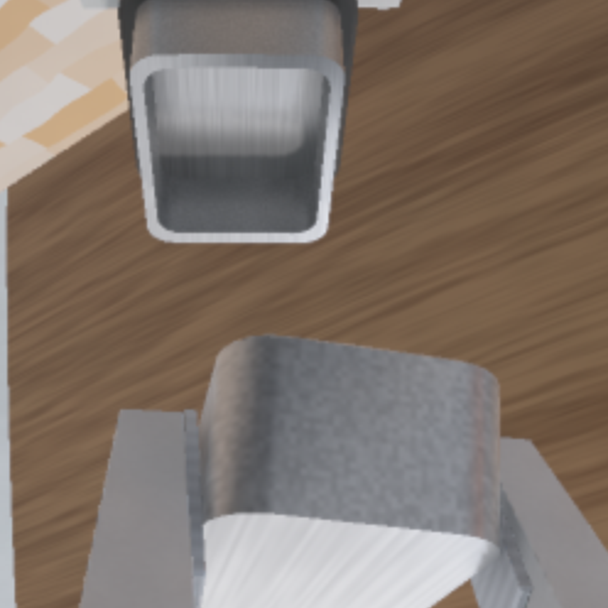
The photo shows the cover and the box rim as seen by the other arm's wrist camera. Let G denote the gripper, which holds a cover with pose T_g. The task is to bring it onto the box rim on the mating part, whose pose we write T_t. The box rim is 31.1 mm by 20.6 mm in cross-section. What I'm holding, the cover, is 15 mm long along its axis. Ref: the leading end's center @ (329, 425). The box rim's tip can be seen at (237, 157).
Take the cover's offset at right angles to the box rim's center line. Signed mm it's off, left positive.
-9 mm
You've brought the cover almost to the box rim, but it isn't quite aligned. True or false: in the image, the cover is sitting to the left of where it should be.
False
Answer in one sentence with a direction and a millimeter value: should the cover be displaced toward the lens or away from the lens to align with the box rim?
It should be displaced 5 mm toward the lens.
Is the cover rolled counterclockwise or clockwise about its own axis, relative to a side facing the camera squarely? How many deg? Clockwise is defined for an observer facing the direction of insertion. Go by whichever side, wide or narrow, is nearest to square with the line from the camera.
Clockwise, 11.1°
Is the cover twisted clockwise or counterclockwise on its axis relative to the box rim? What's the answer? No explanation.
Clockwise
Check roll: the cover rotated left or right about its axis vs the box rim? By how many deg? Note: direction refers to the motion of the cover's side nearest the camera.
Right, 7.8°
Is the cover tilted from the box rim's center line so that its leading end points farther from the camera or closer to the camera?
Closer
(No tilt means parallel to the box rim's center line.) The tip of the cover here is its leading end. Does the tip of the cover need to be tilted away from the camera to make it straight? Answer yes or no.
yes
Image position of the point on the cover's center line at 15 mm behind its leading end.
(322, 576)
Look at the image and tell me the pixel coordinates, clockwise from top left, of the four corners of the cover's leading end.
(224, 326), (516, 367), (403, 497), (185, 472)
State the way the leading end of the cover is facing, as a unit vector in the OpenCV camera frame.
[0.06, -0.96, 0.26]
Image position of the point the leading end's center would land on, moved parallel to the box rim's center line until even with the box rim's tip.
(321, 185)
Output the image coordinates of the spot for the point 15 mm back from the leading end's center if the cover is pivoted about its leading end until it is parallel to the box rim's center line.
(333, 574)
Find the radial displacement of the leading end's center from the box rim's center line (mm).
10 mm
